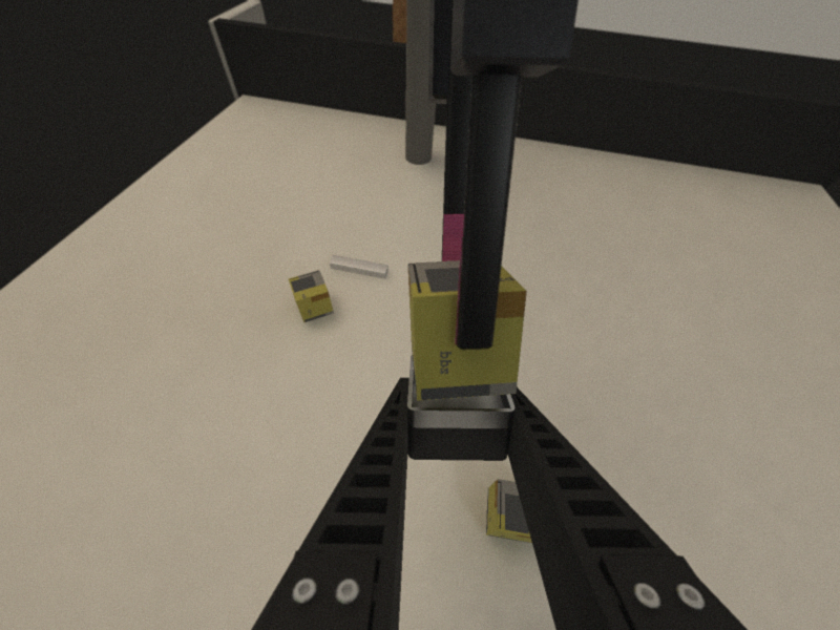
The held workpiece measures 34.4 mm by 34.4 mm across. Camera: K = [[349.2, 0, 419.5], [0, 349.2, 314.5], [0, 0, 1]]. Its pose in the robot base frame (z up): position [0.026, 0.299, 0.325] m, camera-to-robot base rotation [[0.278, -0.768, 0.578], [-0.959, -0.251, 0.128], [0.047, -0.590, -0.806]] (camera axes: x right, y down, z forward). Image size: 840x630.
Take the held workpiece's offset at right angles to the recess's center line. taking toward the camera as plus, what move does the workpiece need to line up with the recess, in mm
-2.9 mm

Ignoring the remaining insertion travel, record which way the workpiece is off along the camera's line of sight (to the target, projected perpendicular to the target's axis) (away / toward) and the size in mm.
Toward, 2.9 mm

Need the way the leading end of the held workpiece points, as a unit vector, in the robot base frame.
[-0.45, -0.20, -0.87]

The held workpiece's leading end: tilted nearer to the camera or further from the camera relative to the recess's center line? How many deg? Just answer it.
0 degrees

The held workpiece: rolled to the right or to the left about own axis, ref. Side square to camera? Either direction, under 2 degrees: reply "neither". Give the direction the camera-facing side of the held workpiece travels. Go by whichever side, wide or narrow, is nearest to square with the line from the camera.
right

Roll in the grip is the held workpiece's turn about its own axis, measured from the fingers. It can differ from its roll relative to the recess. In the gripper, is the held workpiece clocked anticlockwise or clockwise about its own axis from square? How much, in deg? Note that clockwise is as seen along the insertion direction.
0 degrees

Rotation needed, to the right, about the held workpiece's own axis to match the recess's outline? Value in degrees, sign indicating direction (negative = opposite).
-5

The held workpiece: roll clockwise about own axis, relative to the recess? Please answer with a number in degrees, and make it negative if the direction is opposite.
-5

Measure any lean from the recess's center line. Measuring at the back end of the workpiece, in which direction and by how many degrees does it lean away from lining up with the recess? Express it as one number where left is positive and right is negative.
+2°

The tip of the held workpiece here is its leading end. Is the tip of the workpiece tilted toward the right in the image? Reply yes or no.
yes
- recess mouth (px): (457, 378)
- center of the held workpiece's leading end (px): (458, 370)
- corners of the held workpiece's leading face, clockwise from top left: (413, 351), (489, 346), (514, 393), (418, 400)
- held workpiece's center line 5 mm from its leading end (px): (458, 359)
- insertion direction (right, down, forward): [-0.01, 0.91, 0.42]
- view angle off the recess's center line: 55 degrees
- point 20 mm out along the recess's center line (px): (459, 335)
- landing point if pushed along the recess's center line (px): (457, 383)
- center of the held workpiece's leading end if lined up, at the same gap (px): (457, 366)
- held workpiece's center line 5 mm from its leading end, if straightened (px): (458, 359)
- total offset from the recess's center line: 2.9 mm
